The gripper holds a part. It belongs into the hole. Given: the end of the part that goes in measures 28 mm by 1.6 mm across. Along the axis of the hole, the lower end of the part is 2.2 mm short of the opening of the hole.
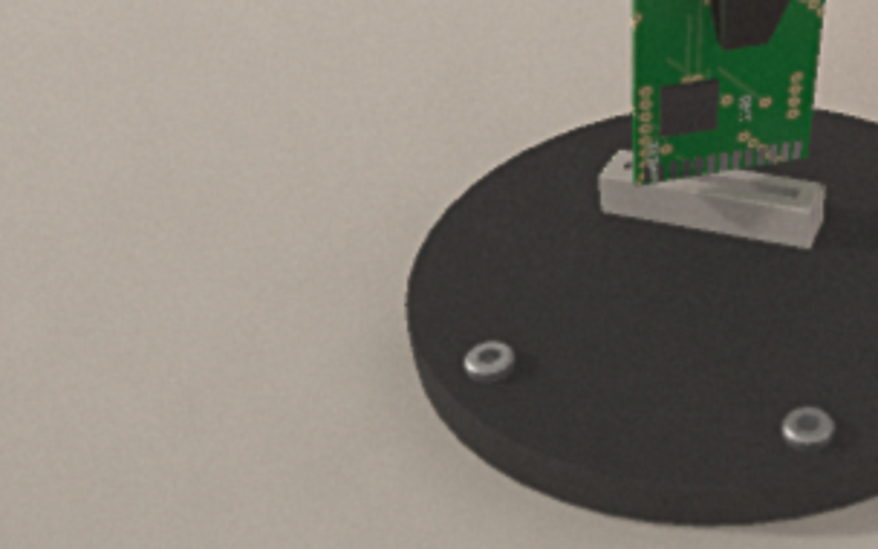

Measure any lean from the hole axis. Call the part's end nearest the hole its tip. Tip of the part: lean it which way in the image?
Right

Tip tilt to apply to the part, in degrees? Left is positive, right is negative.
-4°
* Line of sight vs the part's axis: 48°
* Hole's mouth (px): x=710, y=178
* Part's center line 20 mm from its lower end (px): x=727, y=66

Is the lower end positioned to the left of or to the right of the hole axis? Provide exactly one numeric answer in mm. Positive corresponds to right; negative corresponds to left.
1.7
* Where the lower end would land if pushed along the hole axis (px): x=722, y=181

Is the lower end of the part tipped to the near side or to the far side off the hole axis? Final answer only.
Far side
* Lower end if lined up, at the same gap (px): x=710, y=167
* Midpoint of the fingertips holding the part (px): x=734, y=30

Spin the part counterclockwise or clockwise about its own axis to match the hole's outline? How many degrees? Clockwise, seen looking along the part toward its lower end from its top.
Clockwise, 36°
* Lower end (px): x=721, y=169
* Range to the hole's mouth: 21.1 cm
